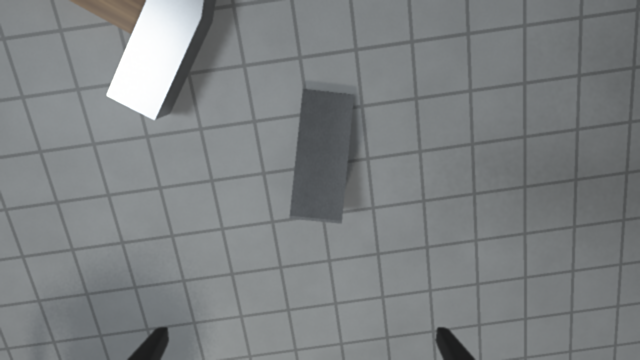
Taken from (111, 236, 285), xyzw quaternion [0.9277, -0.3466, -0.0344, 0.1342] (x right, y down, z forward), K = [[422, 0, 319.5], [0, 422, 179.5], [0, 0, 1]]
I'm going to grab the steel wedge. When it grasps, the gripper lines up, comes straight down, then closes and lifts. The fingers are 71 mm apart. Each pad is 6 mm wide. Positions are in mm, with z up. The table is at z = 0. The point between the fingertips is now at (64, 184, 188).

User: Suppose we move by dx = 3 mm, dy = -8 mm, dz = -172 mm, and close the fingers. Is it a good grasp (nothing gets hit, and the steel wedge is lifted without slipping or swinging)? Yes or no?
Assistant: Yes
